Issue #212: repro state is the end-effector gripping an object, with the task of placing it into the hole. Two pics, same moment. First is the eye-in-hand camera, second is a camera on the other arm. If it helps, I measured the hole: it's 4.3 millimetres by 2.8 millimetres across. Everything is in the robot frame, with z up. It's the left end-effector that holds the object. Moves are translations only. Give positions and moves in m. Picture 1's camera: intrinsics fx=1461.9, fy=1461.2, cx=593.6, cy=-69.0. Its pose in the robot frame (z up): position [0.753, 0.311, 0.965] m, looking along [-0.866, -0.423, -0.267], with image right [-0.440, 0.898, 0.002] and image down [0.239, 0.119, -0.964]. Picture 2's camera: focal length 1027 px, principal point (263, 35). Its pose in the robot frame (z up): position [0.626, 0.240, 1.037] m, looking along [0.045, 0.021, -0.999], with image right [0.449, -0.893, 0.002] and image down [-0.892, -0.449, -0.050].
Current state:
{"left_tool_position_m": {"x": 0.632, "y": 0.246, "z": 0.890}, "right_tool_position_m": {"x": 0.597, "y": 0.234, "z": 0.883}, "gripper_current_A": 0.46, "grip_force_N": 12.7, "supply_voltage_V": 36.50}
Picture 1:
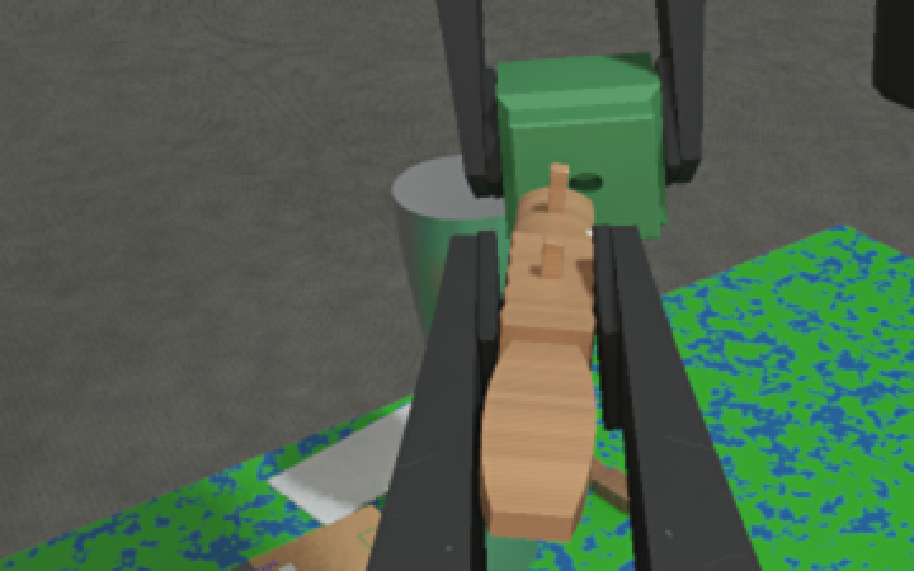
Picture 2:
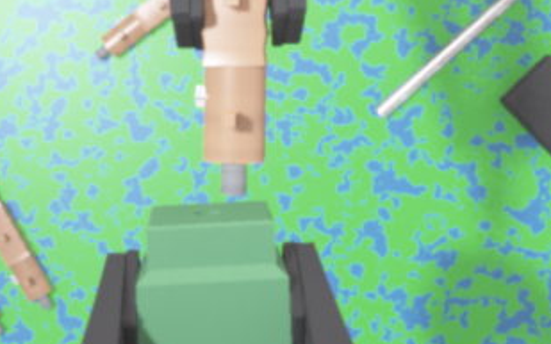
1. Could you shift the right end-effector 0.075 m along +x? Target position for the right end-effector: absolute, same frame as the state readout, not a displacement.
{"x": 0.672, "y": 0.234, "z": 0.883}
